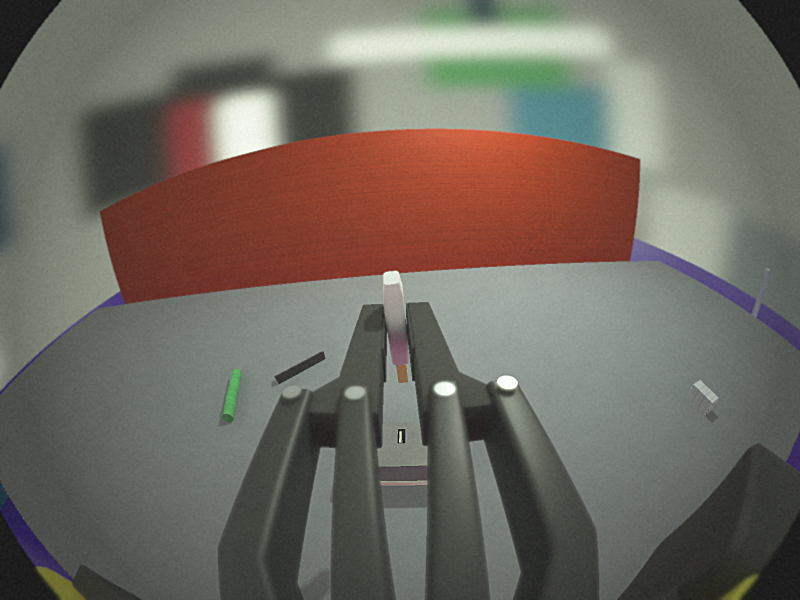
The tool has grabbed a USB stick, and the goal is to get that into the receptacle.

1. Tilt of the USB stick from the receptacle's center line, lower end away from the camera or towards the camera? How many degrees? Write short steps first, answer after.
Lower end at [402, 373]
30 mm back along its center line: [396, 321]
If it were straight, that would be at [398, 318]
The difference has a component of 2.7 px towards the camera
At about 1.2 px/mm, that's 2.7 / 1.2 = 2.3 mm
Its top leans asin(2.3 / 30) = 4° that way, so its lower end points away from the camera
=> Away, 4°
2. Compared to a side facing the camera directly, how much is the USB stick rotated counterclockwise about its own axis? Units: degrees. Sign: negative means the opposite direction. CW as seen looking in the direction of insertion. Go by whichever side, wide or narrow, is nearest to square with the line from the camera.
-2
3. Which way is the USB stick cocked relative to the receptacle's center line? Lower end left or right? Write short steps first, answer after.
Lower end at [402, 373]
30 mm back along its center line: [396, 321]
If it were straight, that would be at [398, 318]
The difference has a component of 2.6 px left
At about 2.45 px/mm, that's 2.6 / 2.45 = 1.1 mm
Its top leans asin(1.1 / 30) = 2° that way, so its lower end points right
=> Right
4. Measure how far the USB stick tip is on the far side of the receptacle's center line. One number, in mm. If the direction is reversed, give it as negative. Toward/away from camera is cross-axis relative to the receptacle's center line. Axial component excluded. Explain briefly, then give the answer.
Lower end at [402, 373], receptacle at [401, 436]
Gap along the axis ≈ 69.6 mm
Pushed straight in, it lands at [408, 454]
Its miss has a component of 19.3 px towards the camera
Scale that way ≈ 1.21 px/mm
Offset = 19.3 / 1.21 = 16.0 mm
=> -16.0
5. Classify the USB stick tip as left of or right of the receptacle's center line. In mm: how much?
Right, 3.6 mm
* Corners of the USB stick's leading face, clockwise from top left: [397, 365], [406, 364], [408, 382], [398, 383]
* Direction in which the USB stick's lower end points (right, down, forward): [0.09, 0.86, 0.50]
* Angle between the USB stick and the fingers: 82°
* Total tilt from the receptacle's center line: 5°
